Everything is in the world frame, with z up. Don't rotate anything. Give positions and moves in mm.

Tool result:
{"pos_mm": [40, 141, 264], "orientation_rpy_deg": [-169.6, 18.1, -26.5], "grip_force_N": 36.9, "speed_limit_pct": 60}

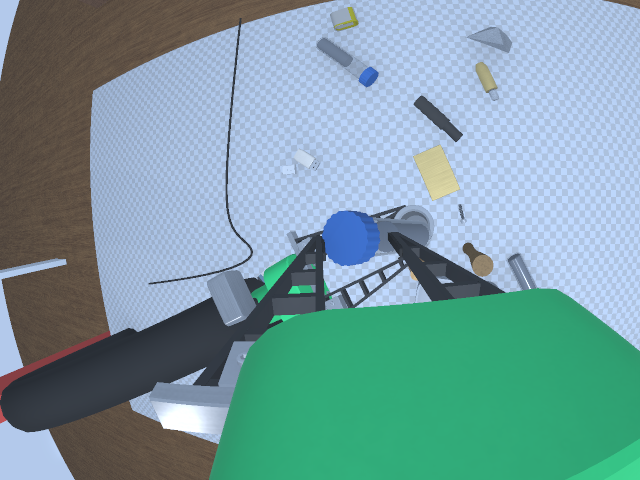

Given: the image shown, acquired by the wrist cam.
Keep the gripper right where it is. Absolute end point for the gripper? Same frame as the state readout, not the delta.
[40, 141, 264]
